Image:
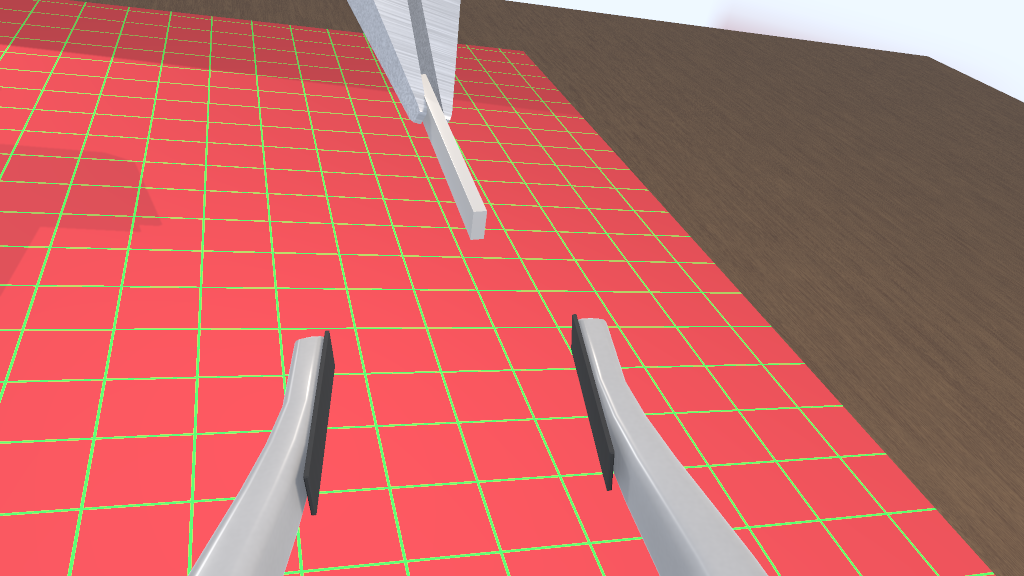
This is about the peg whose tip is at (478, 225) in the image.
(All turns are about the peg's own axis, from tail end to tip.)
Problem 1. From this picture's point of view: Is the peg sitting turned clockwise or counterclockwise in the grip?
counterclockwise
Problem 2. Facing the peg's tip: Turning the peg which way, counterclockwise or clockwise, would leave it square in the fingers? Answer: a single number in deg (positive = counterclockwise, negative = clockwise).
-19.9
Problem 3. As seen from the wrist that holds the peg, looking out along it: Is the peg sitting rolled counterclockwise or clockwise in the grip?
clockwise
